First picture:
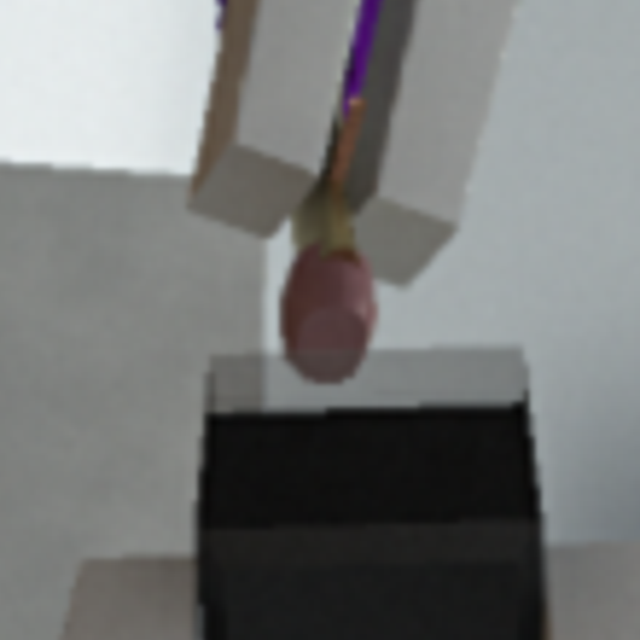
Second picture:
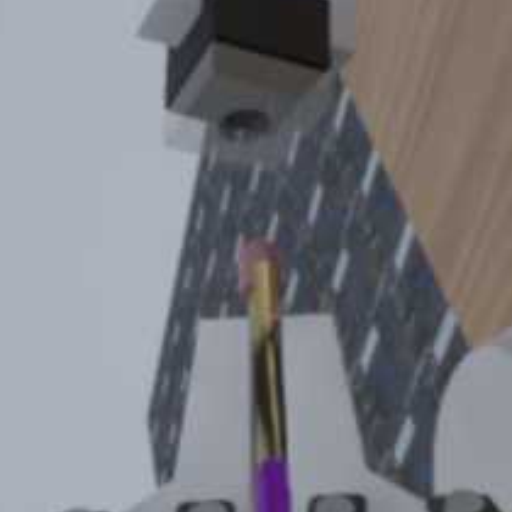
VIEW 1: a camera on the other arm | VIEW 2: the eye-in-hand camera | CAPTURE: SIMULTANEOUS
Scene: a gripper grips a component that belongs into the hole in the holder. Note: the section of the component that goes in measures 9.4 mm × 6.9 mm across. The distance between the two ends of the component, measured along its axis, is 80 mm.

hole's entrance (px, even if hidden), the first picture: (371, 499)
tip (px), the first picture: (330, 345)
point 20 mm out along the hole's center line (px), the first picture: (369, 361)
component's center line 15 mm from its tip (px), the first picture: (322, 247)
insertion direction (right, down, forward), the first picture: [0.02, 0.50, -0.87]
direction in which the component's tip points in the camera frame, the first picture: [0.07, 0.55, -0.83]
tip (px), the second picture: (259, 250)
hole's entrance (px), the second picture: (244, 126)
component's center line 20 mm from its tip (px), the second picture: (267, 363)
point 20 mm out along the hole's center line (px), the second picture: (242, 230)
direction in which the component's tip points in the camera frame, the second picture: [-0.09, -0.88, 0.47]
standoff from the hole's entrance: 23 mm
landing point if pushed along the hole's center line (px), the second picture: (260, 130)
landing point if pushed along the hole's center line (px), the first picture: (329, 502)
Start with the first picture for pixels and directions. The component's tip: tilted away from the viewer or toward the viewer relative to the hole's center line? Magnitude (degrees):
4 deg away
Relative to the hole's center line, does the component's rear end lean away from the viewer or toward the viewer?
toward
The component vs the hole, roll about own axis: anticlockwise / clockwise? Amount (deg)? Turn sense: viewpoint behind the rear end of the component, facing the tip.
17 deg anticlockwise
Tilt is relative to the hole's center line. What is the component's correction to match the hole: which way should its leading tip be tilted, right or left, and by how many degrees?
Left, 3 degrees
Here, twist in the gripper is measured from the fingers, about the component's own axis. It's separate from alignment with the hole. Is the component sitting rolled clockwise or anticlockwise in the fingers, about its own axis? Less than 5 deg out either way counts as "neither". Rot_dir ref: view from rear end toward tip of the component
clockwise
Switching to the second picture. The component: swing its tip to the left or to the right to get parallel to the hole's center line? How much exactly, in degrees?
4 deg right
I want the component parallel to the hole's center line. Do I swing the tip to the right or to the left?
right
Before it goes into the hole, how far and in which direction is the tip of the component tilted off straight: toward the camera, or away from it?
3° away from the camera
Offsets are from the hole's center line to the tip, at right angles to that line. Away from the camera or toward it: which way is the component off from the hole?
away
